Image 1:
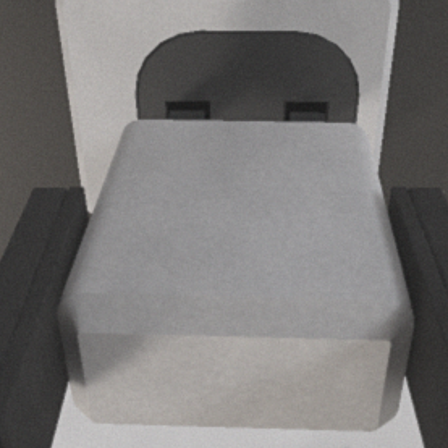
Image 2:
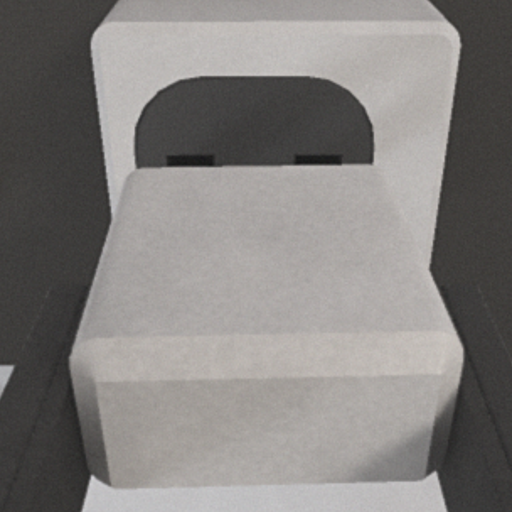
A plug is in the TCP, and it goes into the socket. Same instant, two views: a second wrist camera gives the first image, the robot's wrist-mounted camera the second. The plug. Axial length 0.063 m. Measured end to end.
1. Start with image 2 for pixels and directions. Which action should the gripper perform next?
It's lined up and straight, so guide it straight in.

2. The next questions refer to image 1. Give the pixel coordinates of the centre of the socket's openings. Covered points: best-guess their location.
(247,115)

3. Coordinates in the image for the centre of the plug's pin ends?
(247,120)

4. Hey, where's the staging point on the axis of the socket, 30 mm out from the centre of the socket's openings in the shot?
(246,205)

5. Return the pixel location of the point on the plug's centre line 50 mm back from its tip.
(237,302)

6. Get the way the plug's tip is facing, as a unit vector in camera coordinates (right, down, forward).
[0.04, -0.54, 0.84]

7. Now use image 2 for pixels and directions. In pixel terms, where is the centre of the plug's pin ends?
(254,174)

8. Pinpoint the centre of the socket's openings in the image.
(254,171)

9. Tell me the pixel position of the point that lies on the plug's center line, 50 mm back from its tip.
(264,352)

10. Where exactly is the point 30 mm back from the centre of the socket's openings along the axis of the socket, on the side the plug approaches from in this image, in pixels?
(254,258)

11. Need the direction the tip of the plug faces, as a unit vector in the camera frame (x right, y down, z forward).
[-0.04, -0.53, 0.85]

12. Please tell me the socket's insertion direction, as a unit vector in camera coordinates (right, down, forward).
[-0.01, -0.54, 0.84]

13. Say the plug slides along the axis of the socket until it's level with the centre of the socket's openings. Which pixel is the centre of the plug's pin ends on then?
(254,170)

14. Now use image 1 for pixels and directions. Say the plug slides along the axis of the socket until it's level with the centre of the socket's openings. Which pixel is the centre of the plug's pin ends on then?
(247,116)

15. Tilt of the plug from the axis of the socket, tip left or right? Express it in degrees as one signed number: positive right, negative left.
1

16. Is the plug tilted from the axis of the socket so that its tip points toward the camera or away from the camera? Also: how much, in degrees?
0 degrees

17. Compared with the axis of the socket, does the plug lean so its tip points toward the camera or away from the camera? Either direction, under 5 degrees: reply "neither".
neither
